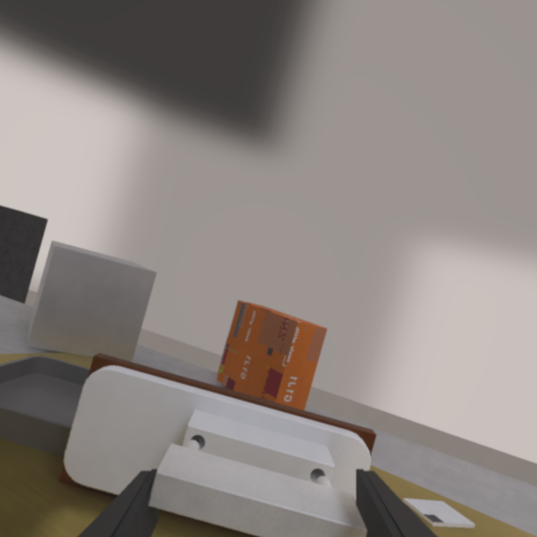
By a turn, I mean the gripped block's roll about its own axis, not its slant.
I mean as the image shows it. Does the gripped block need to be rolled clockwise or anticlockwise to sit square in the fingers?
Anticlockwise
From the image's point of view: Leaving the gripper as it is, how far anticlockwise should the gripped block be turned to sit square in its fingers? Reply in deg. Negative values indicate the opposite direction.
+16
